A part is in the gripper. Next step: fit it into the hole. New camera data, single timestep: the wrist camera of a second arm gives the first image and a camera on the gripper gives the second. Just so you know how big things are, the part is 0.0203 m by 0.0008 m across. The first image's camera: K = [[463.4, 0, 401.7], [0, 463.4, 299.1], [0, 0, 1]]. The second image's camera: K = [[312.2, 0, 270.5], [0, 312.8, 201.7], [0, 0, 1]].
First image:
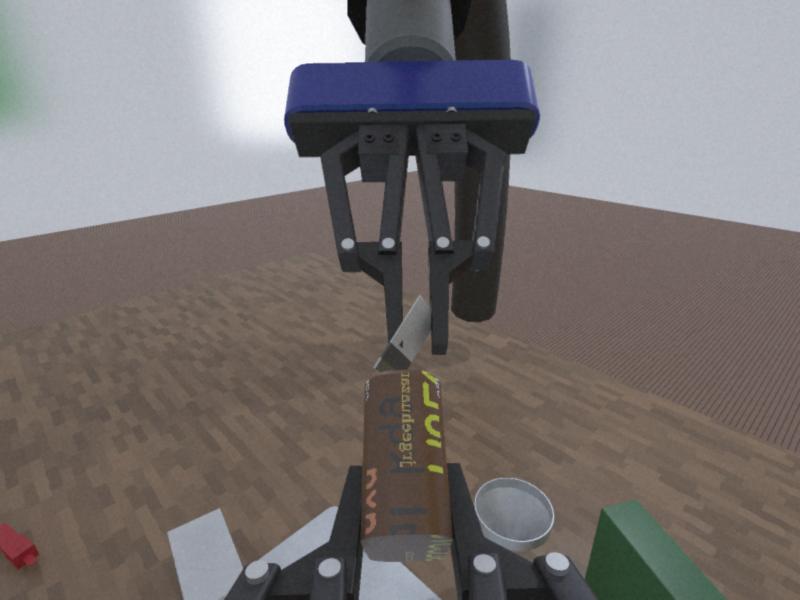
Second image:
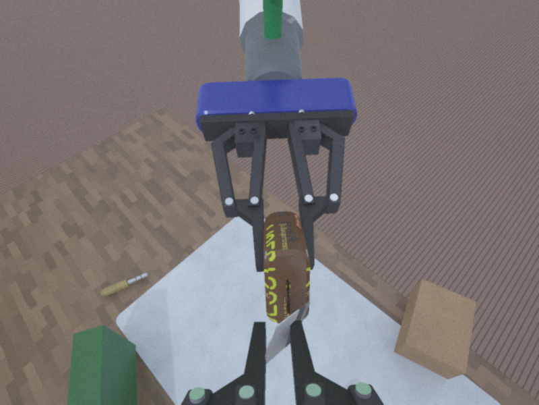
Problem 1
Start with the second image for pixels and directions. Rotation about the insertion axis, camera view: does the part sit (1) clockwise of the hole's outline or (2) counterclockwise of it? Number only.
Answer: 1
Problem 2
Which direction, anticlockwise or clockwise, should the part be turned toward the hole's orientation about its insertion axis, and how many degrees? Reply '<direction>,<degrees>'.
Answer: anticlockwise,17
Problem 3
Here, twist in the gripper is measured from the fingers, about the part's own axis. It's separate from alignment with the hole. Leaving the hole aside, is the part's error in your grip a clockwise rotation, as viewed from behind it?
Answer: Yes
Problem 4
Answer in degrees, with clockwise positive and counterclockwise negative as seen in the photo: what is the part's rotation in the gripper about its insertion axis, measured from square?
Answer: +23°
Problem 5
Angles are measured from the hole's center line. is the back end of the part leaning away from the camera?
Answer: no
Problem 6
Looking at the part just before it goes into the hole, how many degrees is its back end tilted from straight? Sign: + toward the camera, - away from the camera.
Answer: +24°
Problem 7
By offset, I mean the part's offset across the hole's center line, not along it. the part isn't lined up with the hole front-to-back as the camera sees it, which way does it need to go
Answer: forward, toward the camera
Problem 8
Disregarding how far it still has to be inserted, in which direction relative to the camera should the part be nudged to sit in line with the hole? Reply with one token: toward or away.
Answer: toward
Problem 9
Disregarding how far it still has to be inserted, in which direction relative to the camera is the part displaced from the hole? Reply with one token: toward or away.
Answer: away
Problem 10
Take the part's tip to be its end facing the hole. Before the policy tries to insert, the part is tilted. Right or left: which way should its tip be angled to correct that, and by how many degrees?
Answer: Left, 31 degrees
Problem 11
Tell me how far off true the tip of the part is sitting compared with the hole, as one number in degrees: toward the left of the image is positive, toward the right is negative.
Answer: -31°
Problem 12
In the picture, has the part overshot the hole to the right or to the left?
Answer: It has overshot to the right.
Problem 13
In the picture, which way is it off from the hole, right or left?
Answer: right
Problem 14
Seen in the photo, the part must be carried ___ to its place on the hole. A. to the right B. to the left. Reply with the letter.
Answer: B
